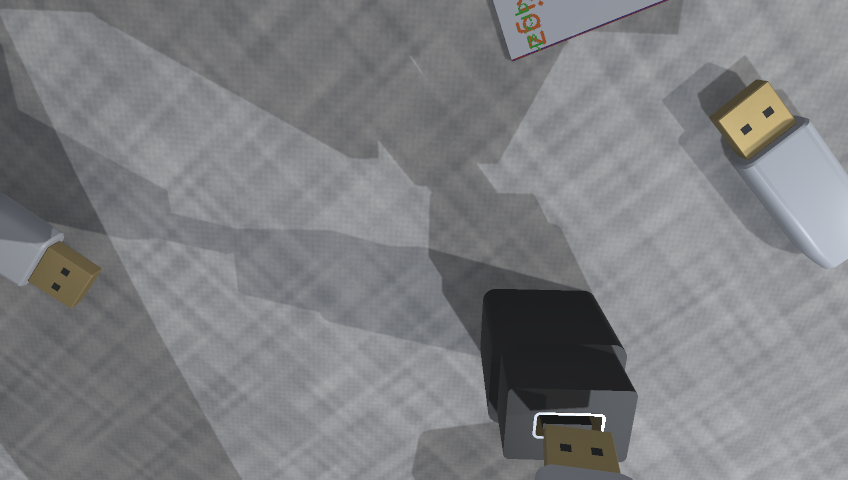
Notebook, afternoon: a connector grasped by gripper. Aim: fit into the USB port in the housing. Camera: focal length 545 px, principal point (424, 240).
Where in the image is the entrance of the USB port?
(568, 426)
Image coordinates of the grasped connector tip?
(576, 437)
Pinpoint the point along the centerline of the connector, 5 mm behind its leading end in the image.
(579, 456)
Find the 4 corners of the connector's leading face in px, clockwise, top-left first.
(545, 423), (612, 431), (608, 450), (542, 442)
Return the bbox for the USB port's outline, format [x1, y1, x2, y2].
[535, 414, 603, 437]
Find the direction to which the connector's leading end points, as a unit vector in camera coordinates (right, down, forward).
[0.17, -0.37, 0.92]
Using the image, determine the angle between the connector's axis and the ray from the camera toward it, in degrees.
41°
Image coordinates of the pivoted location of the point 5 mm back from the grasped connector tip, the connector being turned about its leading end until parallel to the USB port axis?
(583, 456)
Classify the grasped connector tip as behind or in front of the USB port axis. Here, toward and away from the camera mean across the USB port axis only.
in front
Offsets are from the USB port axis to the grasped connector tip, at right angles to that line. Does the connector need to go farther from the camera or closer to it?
Farther from the camera, by 2 mm.
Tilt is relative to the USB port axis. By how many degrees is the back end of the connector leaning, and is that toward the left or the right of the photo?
8°, toward the left.
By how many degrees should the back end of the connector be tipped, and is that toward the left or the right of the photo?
8°, toward the right.
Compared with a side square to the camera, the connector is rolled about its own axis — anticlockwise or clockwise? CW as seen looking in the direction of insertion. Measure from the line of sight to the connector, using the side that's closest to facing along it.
clockwise
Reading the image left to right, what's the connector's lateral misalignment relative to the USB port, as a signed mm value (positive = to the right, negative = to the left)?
+1 mm
